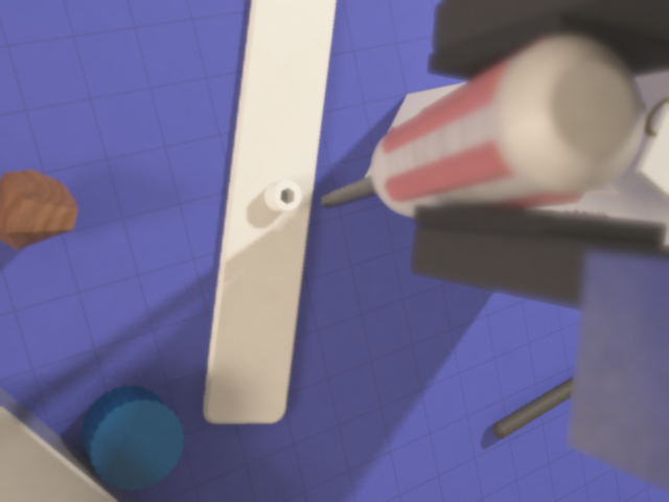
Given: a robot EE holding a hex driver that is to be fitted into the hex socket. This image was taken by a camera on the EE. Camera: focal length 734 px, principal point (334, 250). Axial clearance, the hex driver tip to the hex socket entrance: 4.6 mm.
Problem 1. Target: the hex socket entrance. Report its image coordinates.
(287, 196)

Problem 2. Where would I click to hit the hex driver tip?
(327, 201)

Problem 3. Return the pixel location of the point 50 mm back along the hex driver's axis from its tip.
(383, 181)

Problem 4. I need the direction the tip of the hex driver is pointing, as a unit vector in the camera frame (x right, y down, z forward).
[-0.20, 0.00, 0.98]

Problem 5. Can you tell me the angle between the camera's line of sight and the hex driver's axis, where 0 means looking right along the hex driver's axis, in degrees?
12.0°

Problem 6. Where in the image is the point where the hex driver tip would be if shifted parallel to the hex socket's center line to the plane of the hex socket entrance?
(319, 201)

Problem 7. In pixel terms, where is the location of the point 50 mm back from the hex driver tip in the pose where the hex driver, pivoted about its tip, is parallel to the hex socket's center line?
(451, 206)

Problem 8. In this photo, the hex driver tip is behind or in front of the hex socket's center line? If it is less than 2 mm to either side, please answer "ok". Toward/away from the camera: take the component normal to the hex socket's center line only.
behind

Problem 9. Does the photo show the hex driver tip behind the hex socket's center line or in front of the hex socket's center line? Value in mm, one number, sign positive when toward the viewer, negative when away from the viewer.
-8.5

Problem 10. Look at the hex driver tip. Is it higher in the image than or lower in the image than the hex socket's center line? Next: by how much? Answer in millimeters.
lower, 1.0 mm

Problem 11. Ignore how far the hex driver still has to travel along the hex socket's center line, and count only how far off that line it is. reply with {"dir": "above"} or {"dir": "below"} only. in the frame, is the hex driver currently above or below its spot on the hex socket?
{"dir": "below"}

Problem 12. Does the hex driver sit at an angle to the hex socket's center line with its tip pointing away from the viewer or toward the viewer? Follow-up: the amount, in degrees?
away, 15.5°

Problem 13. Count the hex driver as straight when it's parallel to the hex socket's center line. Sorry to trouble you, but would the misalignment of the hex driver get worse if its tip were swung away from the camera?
Yes

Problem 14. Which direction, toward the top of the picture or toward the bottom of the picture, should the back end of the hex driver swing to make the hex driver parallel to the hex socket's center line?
down

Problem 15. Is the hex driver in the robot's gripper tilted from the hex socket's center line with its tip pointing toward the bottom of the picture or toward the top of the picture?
down
